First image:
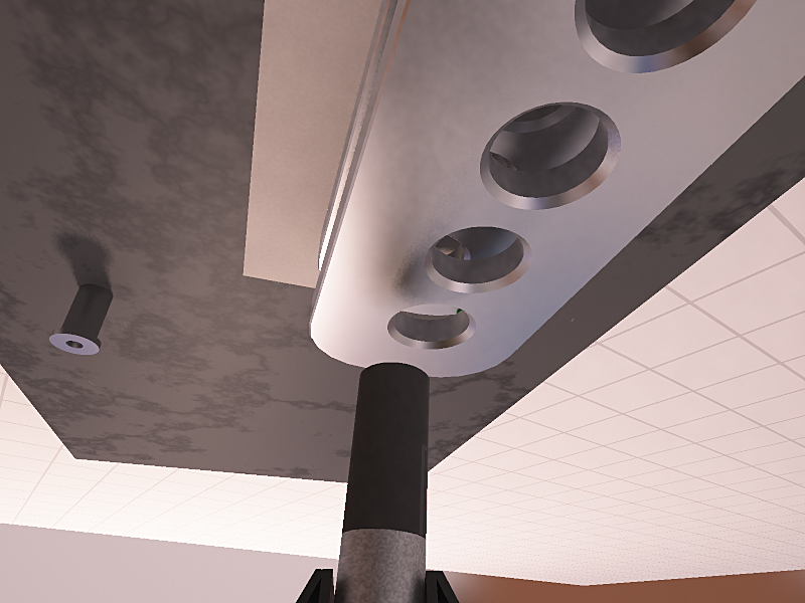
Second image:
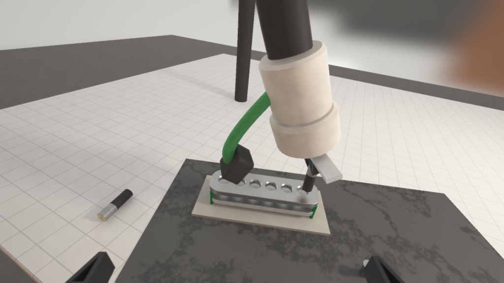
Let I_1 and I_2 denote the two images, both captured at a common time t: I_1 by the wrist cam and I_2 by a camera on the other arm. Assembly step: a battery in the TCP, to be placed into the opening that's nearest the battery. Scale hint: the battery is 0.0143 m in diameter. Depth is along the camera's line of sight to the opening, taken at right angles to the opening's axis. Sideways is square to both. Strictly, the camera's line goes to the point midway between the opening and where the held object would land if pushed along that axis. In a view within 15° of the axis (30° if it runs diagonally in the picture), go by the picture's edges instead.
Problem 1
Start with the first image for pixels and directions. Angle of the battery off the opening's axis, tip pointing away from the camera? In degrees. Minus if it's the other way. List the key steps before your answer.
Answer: Tip at (394, 378)
30 mm back along its center line: (384, 536)
If it were straight, that would be at (391, 538)
The difference has a component of 1.4 px toward the camera
At about 1.03 px/mm, that's 1.4 / 1.03 = 1.4 mm
Its rear end leans asin(1.4 / 30) = 3° that way, so its tip points away from the camera
Answer: +3
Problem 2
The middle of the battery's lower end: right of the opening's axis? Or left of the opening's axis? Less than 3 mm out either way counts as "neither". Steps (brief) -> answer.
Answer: Tip at (394, 378), opening at (431, 328)
Gap along the axis ≈ 11.7 mm
Pushed straight in, it lands at (395, 328)
Its miss has a component of 35.9 px left
Scale that way ≈ 4.62 px/mm
Offset = 35.9 / 4.62 = 7.8 mm
Answer: Left
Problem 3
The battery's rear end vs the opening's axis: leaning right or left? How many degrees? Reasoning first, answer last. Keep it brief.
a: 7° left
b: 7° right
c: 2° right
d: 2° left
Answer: Tip at (394, 378)
30 mm back along its center line: (384, 536)
If it were straight, that would be at (391, 538)
The difference has a component of 7.2 px left
At about 5.87 px/mm, that's 7.2 / 5.87 = 1.2 mm
Its rear end leans asin(1.2 / 30) = 2° that way, so its tip points right
Answer: d
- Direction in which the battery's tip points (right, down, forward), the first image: [0.06, -0.80, 0.59]
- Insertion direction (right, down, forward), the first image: [0.01, -0.83, 0.55]
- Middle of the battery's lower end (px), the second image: (307, 188)
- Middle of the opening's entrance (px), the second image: (302, 190)
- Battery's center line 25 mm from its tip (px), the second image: (310, 176)
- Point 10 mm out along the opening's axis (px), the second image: (304, 185)
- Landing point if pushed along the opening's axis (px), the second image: (305, 194)
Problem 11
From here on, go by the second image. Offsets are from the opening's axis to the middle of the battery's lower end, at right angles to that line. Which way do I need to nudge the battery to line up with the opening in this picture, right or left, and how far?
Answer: Left, 4.8 mm
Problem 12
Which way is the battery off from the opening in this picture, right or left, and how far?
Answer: Right, 4.8 mm
